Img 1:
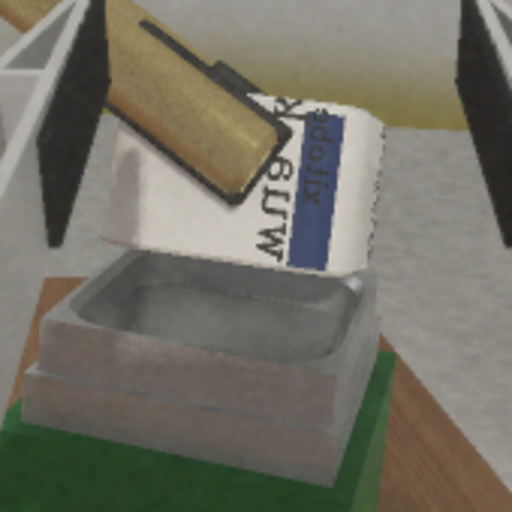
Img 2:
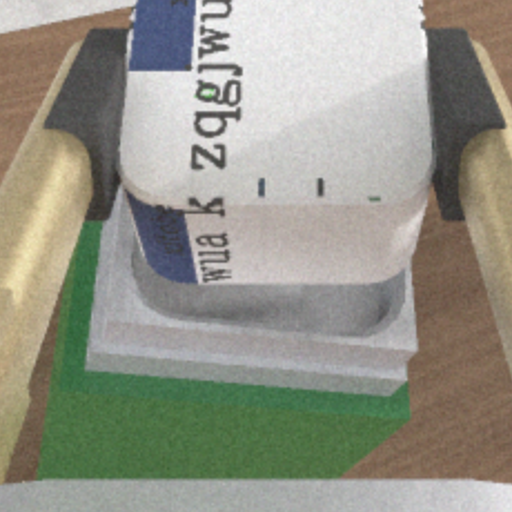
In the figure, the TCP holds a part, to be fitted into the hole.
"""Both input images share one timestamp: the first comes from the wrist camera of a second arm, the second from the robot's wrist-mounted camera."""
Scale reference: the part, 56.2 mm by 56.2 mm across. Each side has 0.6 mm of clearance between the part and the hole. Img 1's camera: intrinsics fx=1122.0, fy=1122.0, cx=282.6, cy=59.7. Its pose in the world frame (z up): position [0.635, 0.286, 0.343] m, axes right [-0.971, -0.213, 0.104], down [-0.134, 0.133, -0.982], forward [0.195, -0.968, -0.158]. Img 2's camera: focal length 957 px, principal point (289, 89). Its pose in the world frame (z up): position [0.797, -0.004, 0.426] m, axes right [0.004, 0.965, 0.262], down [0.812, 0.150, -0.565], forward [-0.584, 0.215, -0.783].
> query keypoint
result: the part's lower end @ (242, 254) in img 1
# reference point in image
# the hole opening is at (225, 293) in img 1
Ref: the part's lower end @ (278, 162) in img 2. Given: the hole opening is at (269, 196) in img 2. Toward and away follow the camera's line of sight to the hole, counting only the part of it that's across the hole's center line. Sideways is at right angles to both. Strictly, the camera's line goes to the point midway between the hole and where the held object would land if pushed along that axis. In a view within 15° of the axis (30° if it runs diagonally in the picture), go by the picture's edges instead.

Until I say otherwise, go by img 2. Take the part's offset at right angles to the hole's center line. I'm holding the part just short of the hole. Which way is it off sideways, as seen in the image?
Left.
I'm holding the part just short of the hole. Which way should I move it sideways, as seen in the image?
Right.
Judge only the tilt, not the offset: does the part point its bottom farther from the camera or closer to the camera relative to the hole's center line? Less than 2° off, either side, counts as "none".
farther
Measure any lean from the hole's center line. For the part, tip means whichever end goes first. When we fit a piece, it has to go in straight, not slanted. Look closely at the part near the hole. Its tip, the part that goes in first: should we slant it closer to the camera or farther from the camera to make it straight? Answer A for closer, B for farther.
A
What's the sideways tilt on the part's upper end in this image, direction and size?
Left, 13.3°
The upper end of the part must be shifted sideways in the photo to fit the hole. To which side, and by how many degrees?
Right, 13.3°
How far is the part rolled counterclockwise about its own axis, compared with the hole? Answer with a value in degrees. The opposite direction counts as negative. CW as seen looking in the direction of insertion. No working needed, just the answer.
0.0
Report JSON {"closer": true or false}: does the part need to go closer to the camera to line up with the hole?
{"closer": true}
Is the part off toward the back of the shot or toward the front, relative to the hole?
Toward the back
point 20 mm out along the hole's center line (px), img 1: (233, 212)
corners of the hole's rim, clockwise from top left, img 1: (62, 315), (149, 238), (363, 275), (323, 364)
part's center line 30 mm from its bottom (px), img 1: (259, 127)
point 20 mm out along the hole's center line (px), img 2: (293, 149)
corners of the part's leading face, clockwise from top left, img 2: (161, 59), (396, 59), (414, 281), (140, 281)
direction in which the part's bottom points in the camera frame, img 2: [0.00, 0.56, 0.83]
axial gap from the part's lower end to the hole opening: 9.9 mm
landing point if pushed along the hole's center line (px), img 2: (267, 184)
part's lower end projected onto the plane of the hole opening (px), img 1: (238, 295)
